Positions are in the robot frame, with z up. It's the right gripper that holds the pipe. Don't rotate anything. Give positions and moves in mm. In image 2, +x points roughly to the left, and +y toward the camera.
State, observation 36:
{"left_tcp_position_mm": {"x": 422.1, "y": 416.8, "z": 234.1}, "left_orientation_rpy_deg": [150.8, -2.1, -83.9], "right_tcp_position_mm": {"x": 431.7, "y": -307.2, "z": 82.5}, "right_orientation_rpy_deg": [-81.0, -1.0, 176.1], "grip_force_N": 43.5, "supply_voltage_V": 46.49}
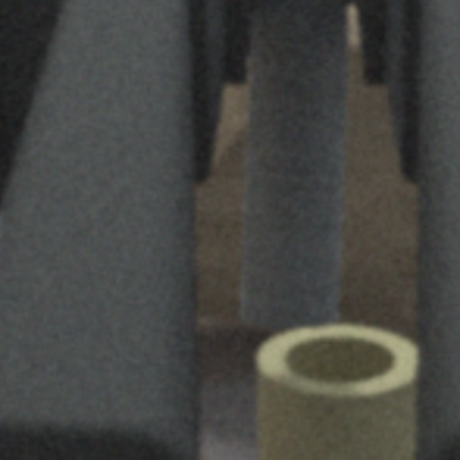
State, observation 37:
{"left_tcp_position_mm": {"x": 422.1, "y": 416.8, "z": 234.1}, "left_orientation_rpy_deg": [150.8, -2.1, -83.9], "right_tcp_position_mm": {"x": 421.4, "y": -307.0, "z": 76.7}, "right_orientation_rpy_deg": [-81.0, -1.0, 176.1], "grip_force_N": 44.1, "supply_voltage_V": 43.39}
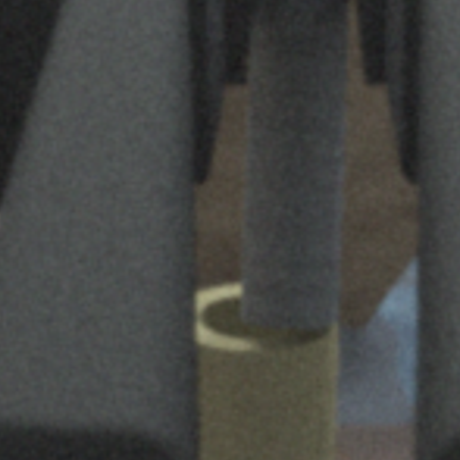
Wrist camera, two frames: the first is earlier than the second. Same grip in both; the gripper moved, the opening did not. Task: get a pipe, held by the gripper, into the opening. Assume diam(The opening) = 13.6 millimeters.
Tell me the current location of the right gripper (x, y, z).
{"x": 421.4, "y": -307.0, "z": 76.7}
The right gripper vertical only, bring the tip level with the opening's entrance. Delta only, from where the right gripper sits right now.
{"x": 0.0, "y": 0.0, "z": -1.4}
